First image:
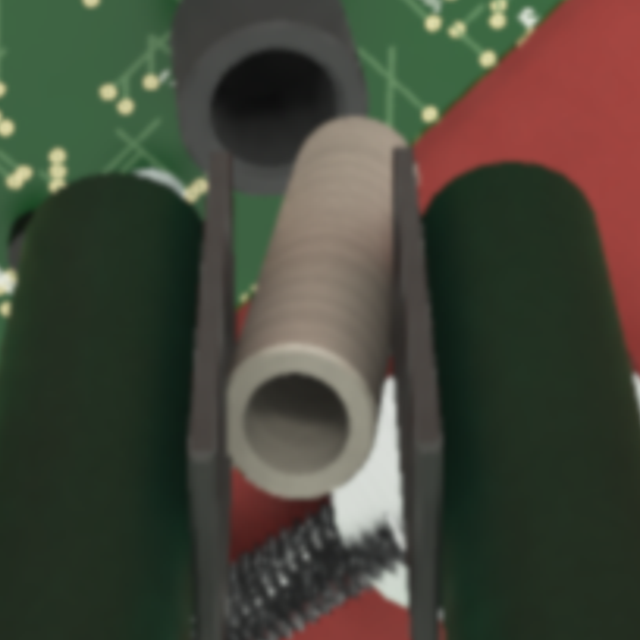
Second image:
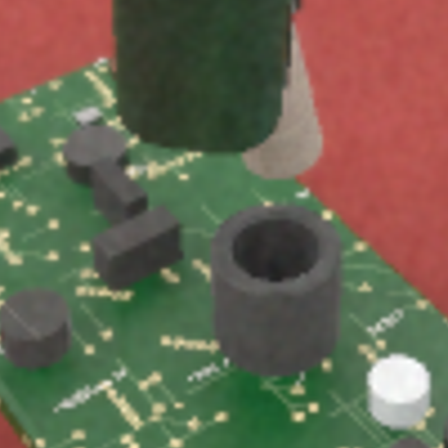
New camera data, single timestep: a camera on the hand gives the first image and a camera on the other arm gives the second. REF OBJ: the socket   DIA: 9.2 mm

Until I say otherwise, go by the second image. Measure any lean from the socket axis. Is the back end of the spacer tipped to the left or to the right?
left
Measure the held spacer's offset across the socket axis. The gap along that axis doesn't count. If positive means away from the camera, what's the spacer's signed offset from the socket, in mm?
+4.5 mm
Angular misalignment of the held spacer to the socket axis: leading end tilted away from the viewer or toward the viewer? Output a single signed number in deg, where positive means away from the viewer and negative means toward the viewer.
+12.5
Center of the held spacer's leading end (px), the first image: (356, 177)
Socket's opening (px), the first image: (274, 112)
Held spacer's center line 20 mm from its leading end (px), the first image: (322, 318)
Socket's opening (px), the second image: (276, 245)
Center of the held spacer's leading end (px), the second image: (282, 145)
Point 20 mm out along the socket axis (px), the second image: (274, 92)
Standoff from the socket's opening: 9.5 mm
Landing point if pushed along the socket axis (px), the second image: (282, 215)
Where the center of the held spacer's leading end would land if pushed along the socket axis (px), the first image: (337, 107)
